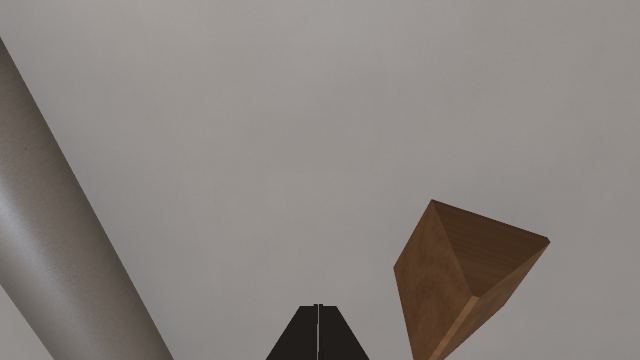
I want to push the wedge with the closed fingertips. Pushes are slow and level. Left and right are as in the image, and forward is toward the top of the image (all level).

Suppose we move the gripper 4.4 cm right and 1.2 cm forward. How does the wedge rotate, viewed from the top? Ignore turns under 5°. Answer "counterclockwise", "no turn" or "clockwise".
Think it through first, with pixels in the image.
The push goes from [318, 321] to [479, 287].
In the image, it goes mostly right.
The center of mass is at [464, 277]. Projected to the push's height, it's at [487, 330].
The push's line passes above the center of mass.
Pushing right, above the center of mass, turns it clockwise.
Answer: clockwise

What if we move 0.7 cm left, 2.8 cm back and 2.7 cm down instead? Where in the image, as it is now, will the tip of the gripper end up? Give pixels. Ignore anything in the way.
[298, 321]
